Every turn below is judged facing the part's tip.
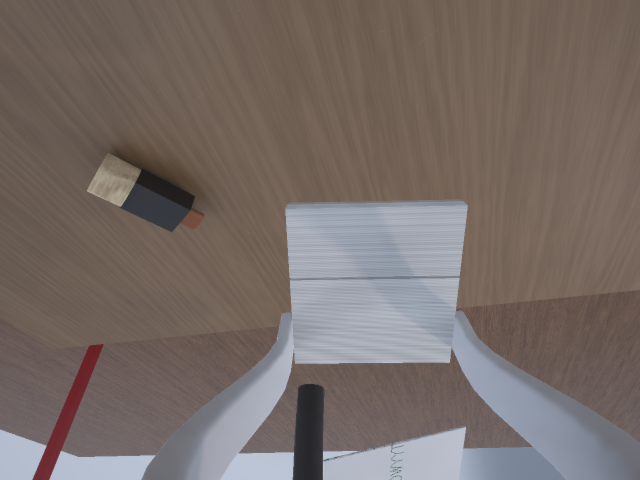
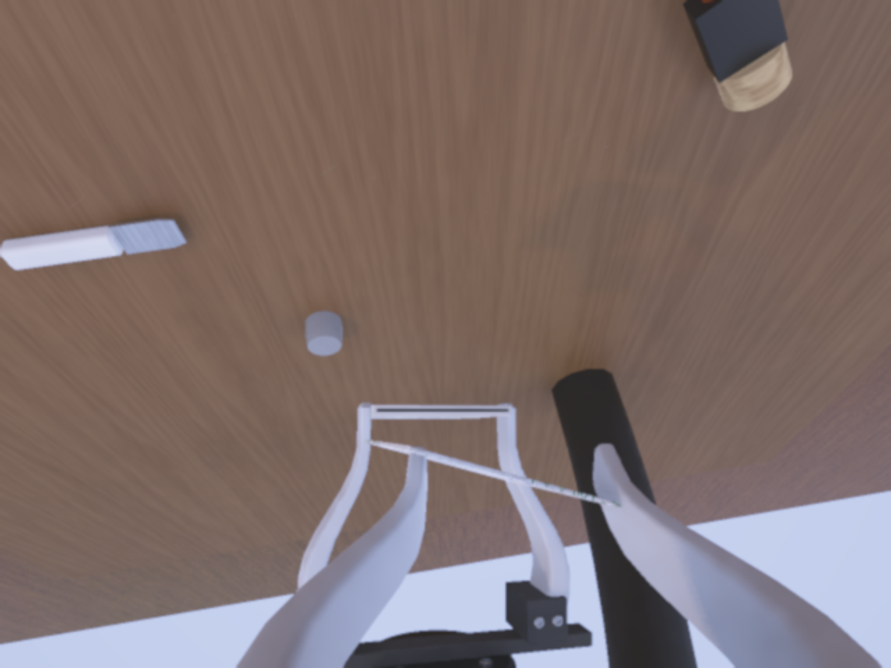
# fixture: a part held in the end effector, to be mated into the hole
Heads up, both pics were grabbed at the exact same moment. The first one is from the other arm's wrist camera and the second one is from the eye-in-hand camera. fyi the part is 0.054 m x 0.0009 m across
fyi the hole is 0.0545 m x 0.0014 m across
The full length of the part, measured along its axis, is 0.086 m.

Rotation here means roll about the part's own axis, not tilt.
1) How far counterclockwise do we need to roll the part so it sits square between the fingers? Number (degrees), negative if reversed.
-16
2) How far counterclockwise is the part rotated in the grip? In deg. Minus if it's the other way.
16
